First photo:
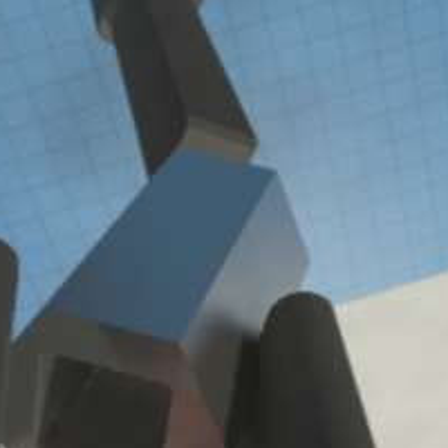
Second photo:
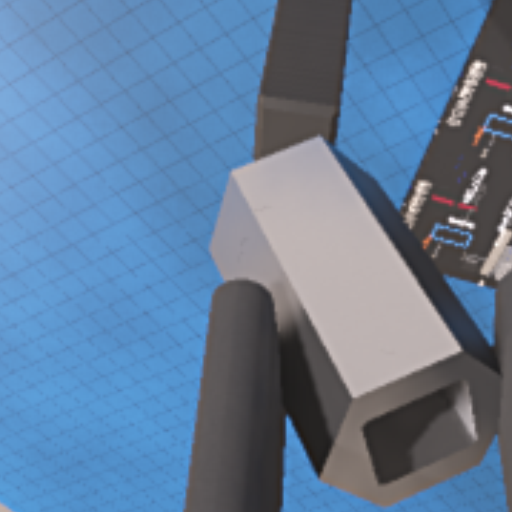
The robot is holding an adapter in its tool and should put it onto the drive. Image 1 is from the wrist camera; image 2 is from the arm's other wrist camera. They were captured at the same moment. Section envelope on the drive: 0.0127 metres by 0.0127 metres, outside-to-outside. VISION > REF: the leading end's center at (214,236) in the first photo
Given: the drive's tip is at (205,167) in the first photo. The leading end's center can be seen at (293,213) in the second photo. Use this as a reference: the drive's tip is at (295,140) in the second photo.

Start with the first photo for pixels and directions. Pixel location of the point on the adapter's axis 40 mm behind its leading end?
(112,403)
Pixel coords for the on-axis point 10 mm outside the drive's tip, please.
(217,200)
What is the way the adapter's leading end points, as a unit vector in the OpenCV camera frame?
[0.24, -0.42, 0.88]
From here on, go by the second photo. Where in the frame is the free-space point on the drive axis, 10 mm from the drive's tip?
(288,181)
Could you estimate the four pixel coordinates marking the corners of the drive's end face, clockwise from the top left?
(262,106), (332,116), (325,172), (258,163)
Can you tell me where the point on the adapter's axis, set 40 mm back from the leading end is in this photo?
(408,411)
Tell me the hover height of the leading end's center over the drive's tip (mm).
18 mm
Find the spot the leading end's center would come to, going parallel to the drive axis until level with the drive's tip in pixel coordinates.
(304,135)
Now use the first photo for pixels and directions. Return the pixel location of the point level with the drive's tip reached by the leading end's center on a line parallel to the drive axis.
(193,170)
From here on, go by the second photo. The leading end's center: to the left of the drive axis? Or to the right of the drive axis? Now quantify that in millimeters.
right, 1 mm
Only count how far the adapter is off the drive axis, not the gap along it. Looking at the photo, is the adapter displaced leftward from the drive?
No
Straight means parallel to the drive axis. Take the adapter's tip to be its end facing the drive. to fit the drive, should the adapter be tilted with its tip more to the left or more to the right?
right
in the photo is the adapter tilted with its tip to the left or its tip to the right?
left
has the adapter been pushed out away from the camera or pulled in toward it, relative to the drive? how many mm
pulled in toward the camera, 1 mm
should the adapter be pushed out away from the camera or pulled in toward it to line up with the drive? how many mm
pushed out away from the camera, 1 mm
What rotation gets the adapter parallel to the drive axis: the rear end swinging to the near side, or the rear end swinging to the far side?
far side
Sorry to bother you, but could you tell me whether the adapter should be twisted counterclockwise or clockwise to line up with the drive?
Clockwise
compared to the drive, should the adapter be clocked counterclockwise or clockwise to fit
clockwise
